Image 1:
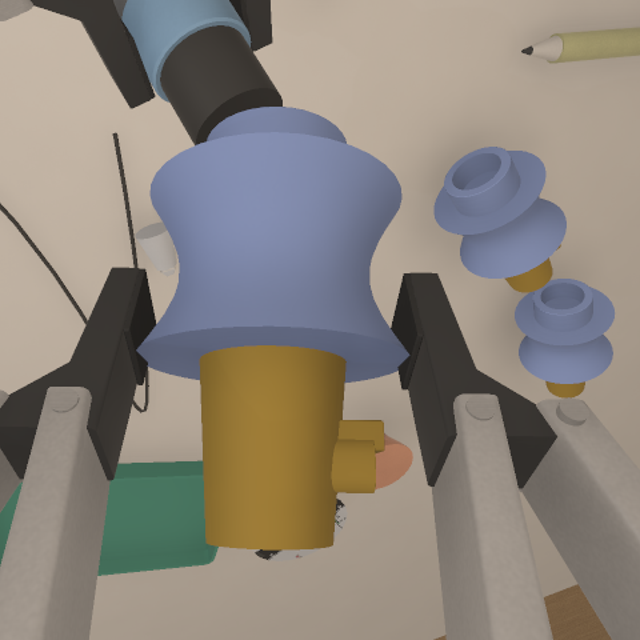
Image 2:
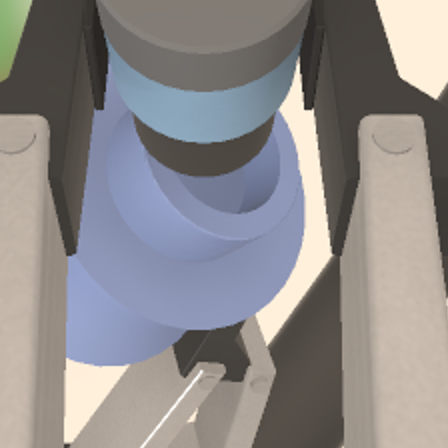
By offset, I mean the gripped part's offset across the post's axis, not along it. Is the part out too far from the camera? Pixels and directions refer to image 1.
No
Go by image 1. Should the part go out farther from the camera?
Yes
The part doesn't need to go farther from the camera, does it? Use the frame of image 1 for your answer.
Yes, it does.
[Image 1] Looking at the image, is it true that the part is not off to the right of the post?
No
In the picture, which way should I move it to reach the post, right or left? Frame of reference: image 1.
left
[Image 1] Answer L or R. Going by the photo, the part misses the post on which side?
R
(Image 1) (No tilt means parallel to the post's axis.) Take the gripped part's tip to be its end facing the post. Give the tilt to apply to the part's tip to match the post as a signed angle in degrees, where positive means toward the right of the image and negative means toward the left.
-27.8°
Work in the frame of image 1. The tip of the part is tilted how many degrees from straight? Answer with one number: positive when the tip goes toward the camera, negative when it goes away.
-12.1°
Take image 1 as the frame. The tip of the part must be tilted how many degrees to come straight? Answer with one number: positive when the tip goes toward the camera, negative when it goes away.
+12.1°
